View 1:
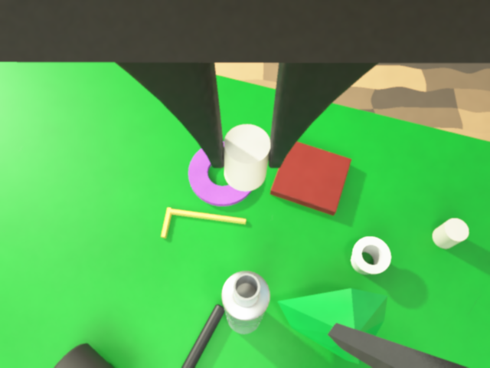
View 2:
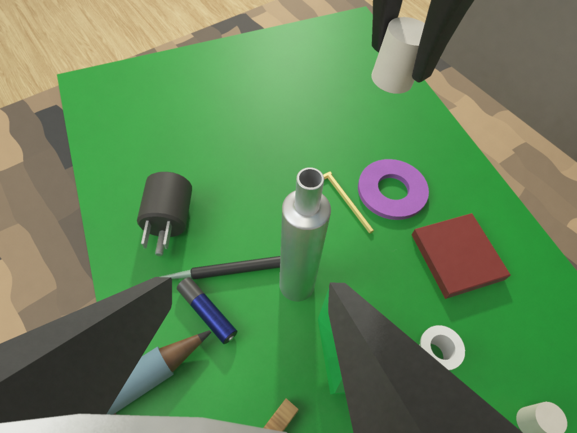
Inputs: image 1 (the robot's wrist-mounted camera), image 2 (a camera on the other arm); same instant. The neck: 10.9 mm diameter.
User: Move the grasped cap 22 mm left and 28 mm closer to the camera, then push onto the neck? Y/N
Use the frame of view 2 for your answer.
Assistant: No. Swing the grasped cap's top 4.4° left and 3.1° closer to the camera, pivoting on its lower end. Then make that move, and push it straight on.
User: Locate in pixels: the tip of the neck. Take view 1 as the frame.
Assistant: [246, 286]
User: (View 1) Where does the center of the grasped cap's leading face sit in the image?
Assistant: [245, 173]
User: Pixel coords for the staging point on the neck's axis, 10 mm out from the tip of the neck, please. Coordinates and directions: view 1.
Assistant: [246, 282]
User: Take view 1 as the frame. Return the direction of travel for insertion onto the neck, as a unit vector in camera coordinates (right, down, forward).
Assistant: [-0.01, 0.39, 0.92]
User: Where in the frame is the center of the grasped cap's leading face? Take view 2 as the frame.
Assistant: [391, 79]
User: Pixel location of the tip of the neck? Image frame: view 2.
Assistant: [310, 178]
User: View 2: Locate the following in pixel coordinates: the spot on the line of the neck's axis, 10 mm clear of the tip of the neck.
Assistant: [312, 162]
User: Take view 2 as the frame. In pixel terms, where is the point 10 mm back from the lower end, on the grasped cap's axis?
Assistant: [401, 56]
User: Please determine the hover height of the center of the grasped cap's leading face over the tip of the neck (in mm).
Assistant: 30
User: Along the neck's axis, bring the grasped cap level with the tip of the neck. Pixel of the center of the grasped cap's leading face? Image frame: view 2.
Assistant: [374, 135]
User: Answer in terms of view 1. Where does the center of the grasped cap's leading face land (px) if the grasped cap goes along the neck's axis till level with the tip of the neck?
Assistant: [244, 201]
